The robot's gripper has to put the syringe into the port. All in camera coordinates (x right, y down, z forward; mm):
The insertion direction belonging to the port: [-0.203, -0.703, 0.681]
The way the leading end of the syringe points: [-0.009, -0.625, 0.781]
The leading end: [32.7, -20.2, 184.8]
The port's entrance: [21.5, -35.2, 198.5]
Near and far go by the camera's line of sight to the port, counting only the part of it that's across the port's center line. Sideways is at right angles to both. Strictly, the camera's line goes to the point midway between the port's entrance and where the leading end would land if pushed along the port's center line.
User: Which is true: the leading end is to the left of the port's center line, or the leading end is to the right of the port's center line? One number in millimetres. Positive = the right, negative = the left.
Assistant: 5.9
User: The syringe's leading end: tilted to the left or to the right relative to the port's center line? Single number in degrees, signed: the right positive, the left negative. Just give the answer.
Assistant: 7
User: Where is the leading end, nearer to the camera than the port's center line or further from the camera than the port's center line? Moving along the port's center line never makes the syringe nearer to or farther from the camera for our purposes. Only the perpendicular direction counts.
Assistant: Further
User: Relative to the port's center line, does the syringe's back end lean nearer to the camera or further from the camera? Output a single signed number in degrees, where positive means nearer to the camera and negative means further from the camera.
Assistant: 11
